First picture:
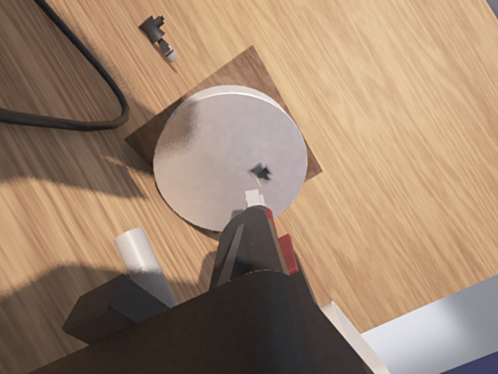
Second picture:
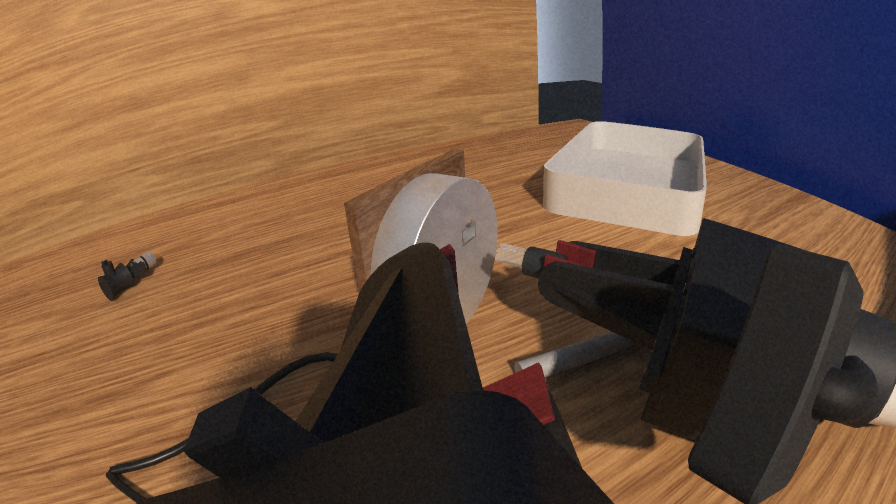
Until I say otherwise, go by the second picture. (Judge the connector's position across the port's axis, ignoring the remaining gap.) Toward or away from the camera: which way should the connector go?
Toward the camera
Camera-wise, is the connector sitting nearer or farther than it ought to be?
farther
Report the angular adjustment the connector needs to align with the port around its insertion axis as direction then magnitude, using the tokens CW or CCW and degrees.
CCW 27
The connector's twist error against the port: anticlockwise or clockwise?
The twist error is clockwise.
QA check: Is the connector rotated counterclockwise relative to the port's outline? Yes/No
No
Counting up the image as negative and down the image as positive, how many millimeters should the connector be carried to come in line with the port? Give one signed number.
-7 mm
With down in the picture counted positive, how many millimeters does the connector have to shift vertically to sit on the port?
-7 mm
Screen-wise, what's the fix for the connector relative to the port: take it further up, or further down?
Take it further up on the screen.
